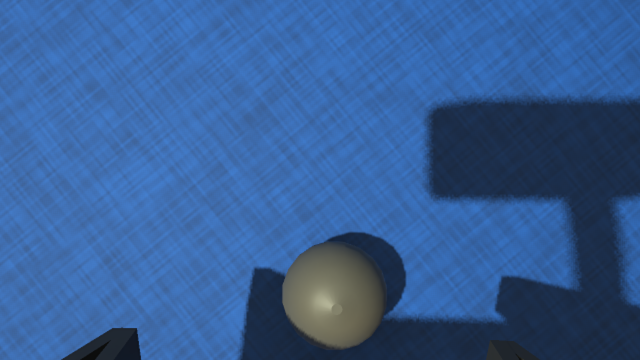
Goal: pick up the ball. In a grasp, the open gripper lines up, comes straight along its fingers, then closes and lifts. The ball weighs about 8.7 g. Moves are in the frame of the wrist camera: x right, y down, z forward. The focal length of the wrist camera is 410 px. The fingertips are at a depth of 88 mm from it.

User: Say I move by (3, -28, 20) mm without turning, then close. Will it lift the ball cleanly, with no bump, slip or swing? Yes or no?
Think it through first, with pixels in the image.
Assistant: Open fingertips: (184, 211) and (465, 221)
Their height above the table: 27 mm
Way in: clear.
Between the pads: nothing. They close 5 mm to the side of it.
Answer: No
